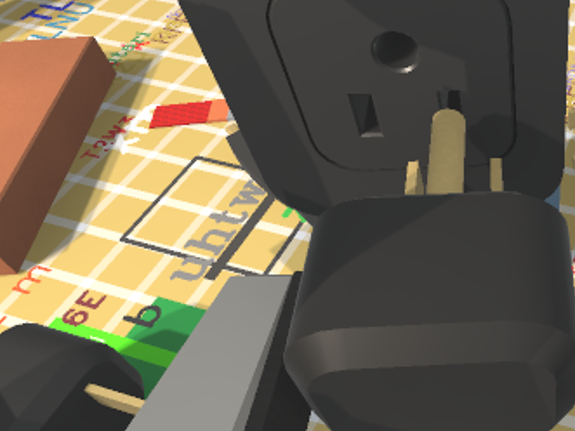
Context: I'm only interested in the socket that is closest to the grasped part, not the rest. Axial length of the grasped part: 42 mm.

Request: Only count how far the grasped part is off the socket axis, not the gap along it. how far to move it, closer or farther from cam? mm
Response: closer, 8 mm

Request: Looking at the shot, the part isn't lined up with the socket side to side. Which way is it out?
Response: Right

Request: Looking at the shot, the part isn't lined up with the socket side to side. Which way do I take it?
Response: Left

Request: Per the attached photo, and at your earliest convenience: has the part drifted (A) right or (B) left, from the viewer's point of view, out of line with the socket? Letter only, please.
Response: A
